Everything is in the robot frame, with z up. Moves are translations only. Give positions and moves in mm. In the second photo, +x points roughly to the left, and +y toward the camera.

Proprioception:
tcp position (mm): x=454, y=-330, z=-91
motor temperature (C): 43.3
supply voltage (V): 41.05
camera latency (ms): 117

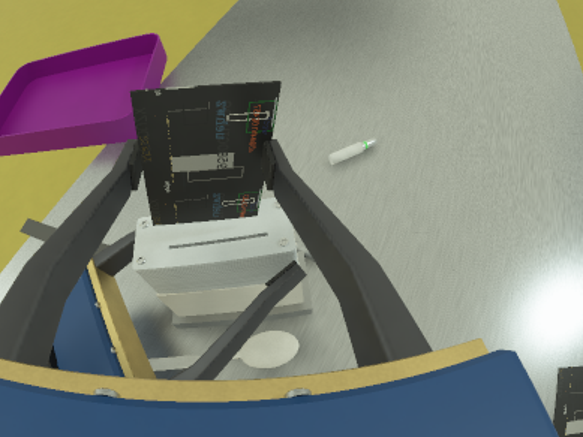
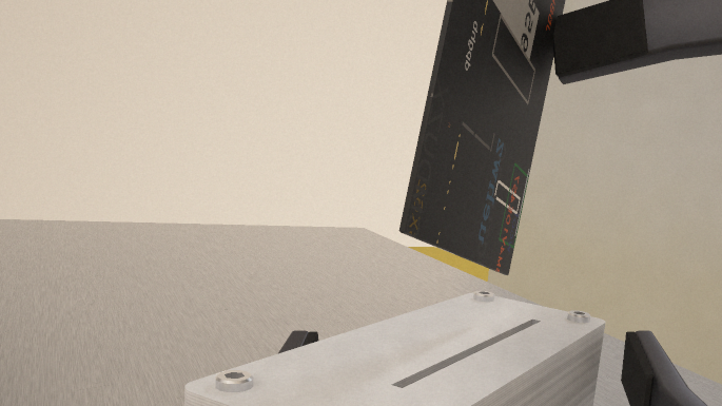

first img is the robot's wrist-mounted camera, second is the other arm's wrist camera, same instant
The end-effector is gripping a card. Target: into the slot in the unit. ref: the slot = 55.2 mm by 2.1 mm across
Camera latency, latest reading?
117 ms
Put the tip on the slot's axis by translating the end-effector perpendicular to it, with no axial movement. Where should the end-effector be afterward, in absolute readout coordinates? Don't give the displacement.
x=450, y=-330, z=-91
